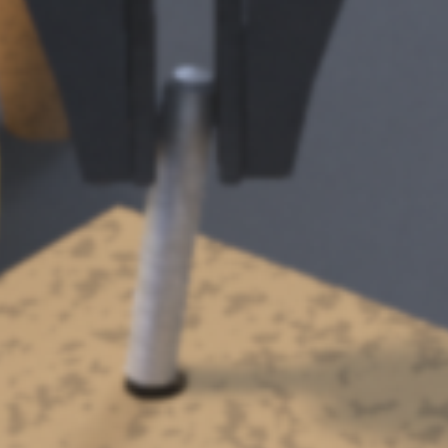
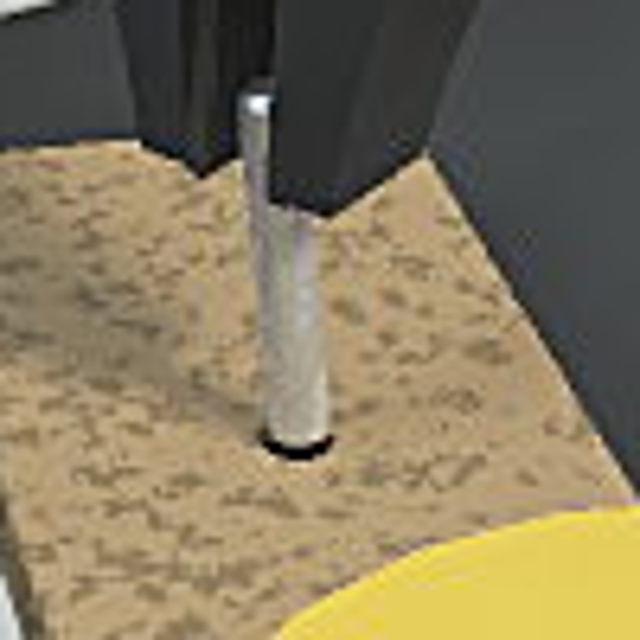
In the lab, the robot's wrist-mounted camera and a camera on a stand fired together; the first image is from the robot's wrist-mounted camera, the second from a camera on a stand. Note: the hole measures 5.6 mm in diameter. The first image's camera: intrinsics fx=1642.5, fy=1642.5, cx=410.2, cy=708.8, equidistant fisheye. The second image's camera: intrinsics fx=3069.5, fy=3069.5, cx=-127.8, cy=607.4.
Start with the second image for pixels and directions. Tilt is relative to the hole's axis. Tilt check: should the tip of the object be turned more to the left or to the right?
left

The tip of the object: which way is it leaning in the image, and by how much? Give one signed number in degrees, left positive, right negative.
-8.5°

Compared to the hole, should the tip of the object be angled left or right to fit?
Left.

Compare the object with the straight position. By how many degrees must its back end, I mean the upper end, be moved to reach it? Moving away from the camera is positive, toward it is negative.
-2.6°

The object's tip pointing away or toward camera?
toward
